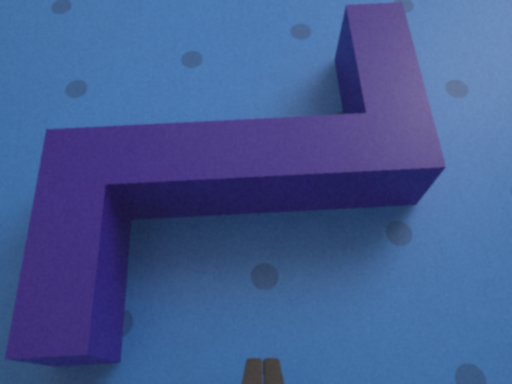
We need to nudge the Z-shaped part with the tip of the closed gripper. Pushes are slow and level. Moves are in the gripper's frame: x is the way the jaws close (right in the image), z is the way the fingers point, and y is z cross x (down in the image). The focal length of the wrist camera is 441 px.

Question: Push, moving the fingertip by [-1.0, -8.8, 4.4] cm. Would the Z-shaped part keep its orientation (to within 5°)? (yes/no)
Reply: yes

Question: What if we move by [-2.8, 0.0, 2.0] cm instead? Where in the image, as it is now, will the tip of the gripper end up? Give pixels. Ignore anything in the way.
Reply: [173, 353]

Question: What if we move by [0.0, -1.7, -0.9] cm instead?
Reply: [262, 331]
